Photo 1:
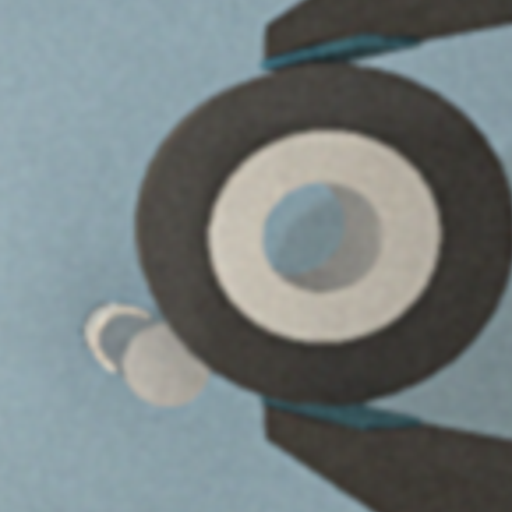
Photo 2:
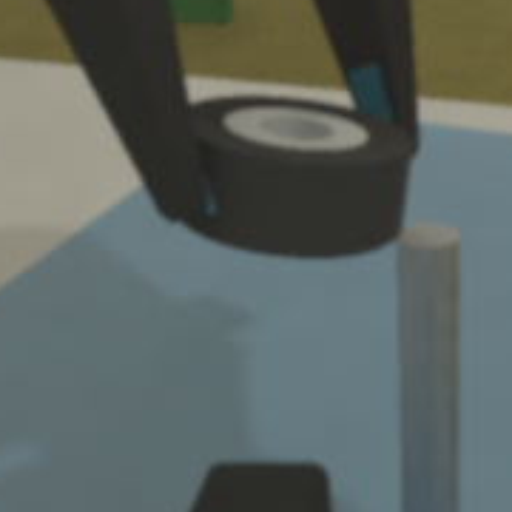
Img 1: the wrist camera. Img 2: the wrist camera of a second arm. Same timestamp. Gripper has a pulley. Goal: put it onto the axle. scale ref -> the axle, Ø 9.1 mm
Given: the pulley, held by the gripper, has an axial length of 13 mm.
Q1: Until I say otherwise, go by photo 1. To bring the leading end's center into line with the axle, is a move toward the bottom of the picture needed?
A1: Yes
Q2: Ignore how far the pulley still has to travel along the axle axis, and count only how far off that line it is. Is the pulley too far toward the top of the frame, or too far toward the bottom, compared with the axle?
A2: Too far toward the top
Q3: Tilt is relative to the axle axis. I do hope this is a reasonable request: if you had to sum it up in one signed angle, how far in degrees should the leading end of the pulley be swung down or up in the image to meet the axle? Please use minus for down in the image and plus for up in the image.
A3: -9°
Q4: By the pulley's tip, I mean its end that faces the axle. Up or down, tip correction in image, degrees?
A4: Down 9°
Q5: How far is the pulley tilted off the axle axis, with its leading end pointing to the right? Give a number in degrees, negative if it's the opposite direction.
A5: 2
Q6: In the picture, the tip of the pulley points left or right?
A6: right
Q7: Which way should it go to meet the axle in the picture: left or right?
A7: Left
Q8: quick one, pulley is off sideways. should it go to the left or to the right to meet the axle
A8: to the left
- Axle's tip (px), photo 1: (166, 365)
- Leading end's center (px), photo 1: (291, 224)
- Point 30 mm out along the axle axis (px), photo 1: (210, 393)
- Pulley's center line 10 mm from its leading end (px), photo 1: (313, 234)
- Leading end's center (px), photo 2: (287, 219)
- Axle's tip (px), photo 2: (428, 235)
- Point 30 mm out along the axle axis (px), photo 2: (426, 34)
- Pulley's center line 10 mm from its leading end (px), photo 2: (294, 152)
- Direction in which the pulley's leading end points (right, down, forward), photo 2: [-0.16, 0.92, 0.35]
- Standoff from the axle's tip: 3 mm
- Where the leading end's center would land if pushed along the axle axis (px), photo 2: (288, 240)
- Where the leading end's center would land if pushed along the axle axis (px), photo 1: (284, 226)
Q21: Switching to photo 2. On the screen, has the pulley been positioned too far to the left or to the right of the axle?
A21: It has been positioned too far to the left.
